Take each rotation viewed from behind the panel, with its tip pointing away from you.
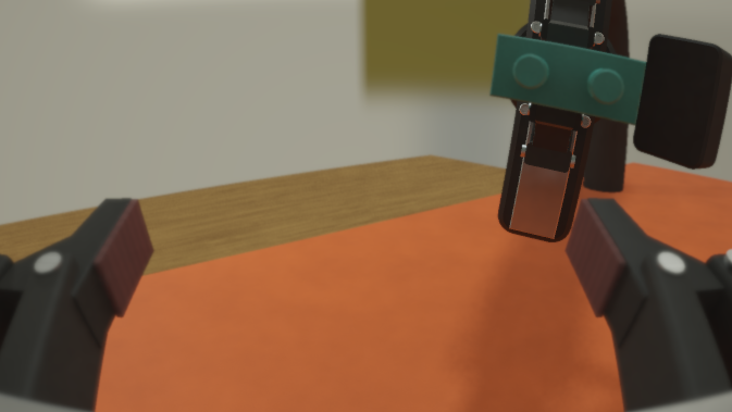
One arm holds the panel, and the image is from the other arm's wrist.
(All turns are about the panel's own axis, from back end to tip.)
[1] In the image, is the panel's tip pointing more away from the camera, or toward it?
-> toward

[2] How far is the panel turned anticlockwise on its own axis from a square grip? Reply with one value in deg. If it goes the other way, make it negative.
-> 0
